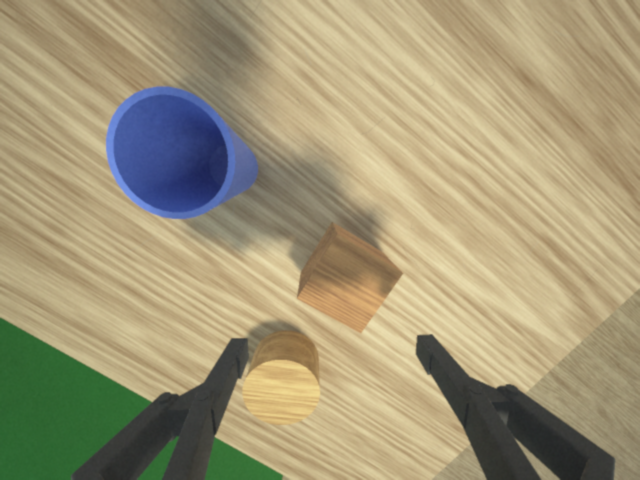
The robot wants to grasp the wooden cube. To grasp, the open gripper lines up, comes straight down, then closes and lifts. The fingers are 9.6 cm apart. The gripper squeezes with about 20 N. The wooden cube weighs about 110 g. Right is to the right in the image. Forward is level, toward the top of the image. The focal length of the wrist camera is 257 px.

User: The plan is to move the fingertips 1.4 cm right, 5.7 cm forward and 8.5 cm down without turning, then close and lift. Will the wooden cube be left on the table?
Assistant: Yes.

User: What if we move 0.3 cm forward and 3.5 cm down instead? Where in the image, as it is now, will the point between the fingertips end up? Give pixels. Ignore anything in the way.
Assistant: (329, 311)

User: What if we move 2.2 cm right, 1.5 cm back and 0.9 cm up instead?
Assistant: (373, 379)

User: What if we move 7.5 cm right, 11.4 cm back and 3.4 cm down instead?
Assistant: (420, 443)

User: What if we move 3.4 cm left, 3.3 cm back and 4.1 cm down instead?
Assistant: (283, 351)

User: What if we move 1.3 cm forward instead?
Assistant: (333, 325)

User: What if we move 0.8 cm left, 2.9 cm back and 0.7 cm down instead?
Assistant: (318, 380)

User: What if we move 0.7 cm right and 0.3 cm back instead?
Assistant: (344, 350)
